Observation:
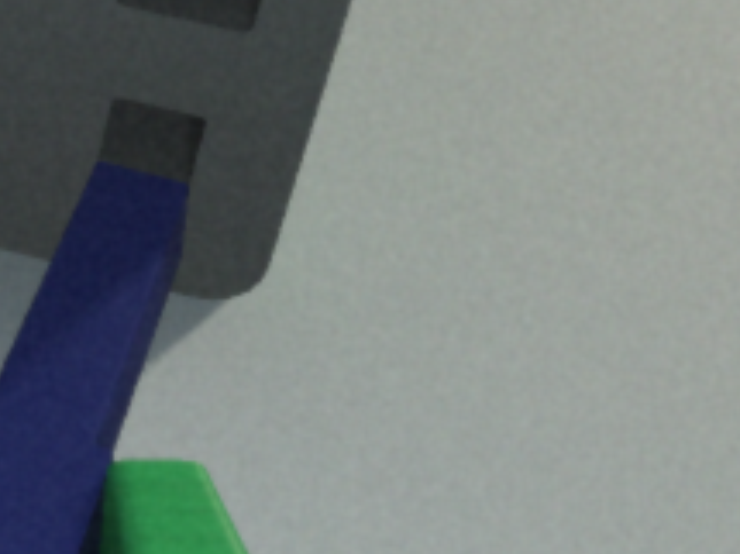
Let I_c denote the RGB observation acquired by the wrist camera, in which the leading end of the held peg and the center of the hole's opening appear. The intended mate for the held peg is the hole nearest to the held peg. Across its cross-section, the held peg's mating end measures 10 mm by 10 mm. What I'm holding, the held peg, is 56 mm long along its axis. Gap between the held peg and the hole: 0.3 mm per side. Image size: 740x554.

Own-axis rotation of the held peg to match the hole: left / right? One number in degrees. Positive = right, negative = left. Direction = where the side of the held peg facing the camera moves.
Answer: 7.2
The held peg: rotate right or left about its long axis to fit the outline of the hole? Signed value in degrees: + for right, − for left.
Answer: 7.2
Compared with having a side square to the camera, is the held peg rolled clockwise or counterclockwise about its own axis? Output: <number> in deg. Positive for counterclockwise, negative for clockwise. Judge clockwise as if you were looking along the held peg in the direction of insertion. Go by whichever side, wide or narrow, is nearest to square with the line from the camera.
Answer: 12.9
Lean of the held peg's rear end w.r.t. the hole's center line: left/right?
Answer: left
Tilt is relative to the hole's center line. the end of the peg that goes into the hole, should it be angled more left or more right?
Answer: left
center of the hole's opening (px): [150, 144]
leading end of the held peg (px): [138, 210]
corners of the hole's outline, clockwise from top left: [112, 96], [207, 118], [187, 192], [95, 169]
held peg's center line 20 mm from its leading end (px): [88, 335]
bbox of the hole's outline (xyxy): [95, 96, 207, 192]
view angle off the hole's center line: 37.0°
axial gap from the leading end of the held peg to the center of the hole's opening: 11.6 mm
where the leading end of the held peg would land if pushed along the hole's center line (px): [144, 143]
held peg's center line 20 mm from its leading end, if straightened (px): [127, 347]
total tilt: 10.9°
